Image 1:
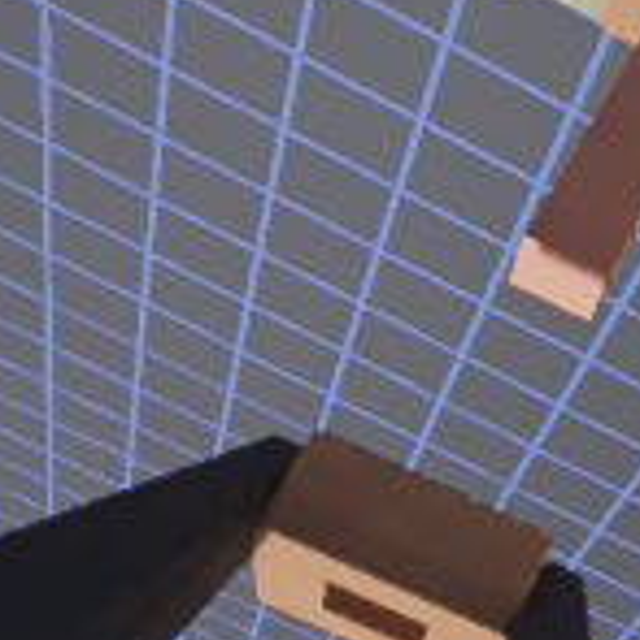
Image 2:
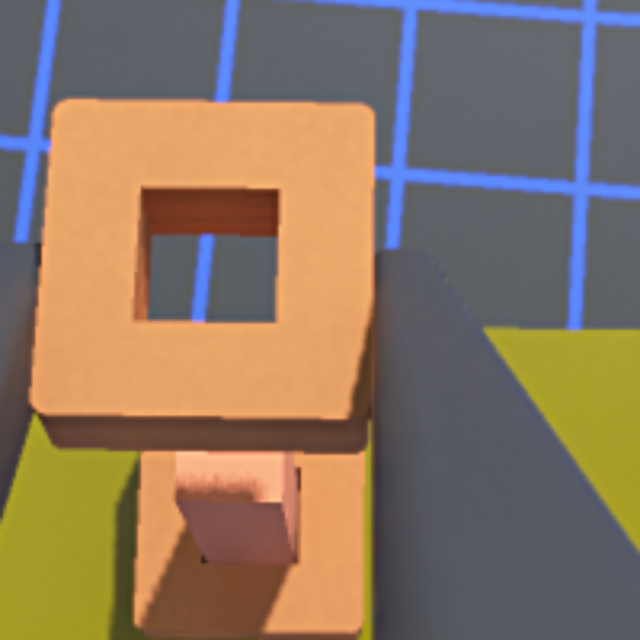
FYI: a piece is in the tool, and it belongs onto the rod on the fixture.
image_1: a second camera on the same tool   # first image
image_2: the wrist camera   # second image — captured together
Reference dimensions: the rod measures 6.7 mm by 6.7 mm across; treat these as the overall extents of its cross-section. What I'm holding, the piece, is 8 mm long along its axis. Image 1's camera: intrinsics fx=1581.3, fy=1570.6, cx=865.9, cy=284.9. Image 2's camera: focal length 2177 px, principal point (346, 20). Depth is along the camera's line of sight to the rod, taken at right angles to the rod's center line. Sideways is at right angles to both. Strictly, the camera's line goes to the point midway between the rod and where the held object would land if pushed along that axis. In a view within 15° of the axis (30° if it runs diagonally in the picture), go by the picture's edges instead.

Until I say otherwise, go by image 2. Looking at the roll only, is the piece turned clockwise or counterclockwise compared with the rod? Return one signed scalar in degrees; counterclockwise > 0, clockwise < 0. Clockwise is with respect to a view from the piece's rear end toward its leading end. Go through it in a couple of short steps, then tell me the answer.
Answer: Across its leading end, its midline runs from (59, 296) to (371, 301)
Matched to the rod, that would run from (59, 297) to (371, 301)
So it's rolled about 0°
So: 0

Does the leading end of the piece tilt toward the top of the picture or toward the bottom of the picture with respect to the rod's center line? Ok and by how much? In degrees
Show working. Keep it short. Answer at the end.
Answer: Leading end at (215, 299)
10 mm back along its center line: (204, 238)
If it were straight, that would be at (204, 254)
The difference has a component of 16.6 px toward the top of the picture
At about 19.16 px/mm, that's 16.6 / 19.16 = 0.9 mm
Its rear end leans asin(0.9 / 10) = 5° that way, so its leading end points toward the bottom of the picture
So: 5° down

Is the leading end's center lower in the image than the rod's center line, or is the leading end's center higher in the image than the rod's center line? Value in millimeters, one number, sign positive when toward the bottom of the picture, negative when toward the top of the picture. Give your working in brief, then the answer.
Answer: Leading end at (215, 299), rod at (229, 447)
Gap along the axis ≈ 19.7 mm
Pushed straight on, it lands at (233, 369)
Its miss has a component of 78.3 px toward the top of the picture
Scale that way ≈ 15.83 px/mm
Offset = 78.3 / 15.83 = 4.9 mm
So: -4.9
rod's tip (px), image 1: (557, 278)
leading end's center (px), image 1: (427, 521)
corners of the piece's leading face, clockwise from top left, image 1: (315, 423), (557, 535), (523, 604), (310, 508)
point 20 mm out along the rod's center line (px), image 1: (434, 497)
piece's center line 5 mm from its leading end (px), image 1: (392, 583)
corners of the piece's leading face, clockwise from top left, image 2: (70, 151), (373, 156), (369, 456), (47, 450)
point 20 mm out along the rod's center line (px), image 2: (210, 387)
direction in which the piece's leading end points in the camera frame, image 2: [0.00, 0.43, 0.90]
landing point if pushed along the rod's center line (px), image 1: (545, 310)
